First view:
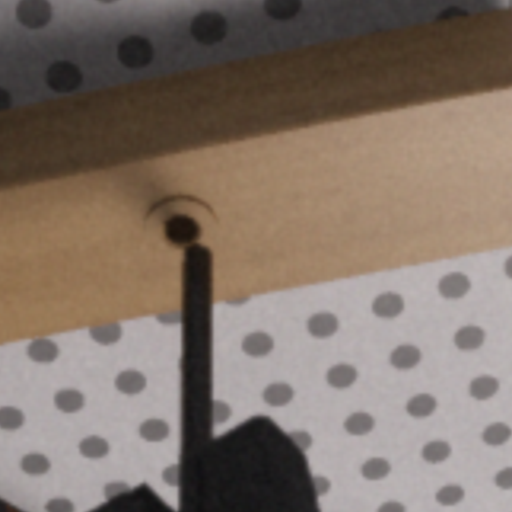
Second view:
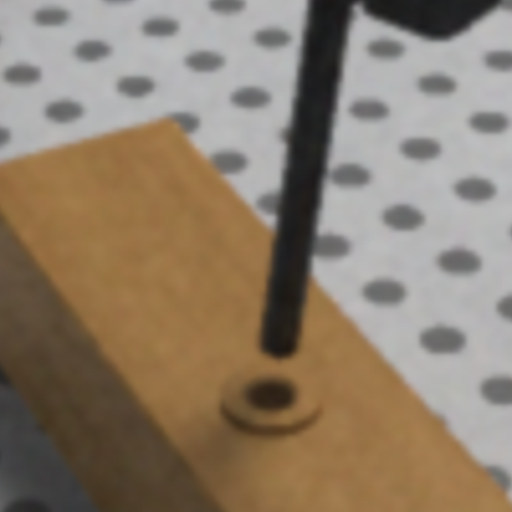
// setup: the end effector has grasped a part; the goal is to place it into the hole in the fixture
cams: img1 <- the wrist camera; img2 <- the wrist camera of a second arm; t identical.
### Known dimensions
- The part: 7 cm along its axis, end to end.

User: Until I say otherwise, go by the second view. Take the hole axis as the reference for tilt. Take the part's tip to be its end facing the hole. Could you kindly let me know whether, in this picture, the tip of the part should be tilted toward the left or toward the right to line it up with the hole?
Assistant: The tip should be tilted toward the right.
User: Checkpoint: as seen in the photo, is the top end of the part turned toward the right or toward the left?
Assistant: right
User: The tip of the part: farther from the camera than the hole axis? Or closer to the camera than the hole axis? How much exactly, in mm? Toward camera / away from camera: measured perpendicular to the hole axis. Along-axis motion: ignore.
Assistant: farther, 2.4 mm
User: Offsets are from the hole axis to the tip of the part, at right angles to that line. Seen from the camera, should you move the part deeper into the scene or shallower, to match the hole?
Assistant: Shallower
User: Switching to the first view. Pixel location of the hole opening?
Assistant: (181, 231)
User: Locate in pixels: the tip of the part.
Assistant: (197, 252)
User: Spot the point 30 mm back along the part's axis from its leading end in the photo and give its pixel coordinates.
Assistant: (196, 406)
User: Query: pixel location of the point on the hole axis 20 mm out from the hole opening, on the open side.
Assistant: (183, 315)
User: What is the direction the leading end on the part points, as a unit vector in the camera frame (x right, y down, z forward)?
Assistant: [0.02, -0.67, 0.74]
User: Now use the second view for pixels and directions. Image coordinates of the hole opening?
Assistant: (271, 393)
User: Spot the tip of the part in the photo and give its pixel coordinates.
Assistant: (277, 350)
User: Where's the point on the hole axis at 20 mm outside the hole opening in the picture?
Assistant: (275, 231)
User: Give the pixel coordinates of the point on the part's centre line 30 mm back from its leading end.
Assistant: (316, 98)
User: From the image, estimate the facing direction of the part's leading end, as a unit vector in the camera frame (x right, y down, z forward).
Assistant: [-0.06, 0.77, 0.64]
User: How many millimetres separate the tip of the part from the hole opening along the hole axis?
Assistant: 3.6 mm
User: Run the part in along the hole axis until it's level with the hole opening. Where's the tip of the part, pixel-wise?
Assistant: (276, 378)
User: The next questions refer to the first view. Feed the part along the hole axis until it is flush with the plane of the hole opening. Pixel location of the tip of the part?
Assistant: (196, 238)
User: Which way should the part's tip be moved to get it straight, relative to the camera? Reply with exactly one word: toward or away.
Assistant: away
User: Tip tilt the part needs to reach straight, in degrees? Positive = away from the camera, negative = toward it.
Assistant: +5°
